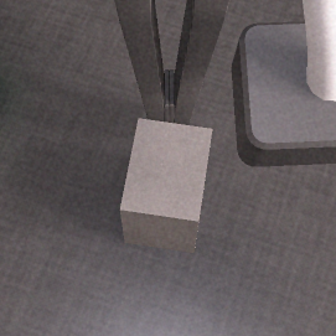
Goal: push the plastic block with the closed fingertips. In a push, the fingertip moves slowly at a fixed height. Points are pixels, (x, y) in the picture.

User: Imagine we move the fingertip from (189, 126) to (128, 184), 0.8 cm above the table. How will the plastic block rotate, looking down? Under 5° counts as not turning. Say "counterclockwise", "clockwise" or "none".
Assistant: counterclockwise
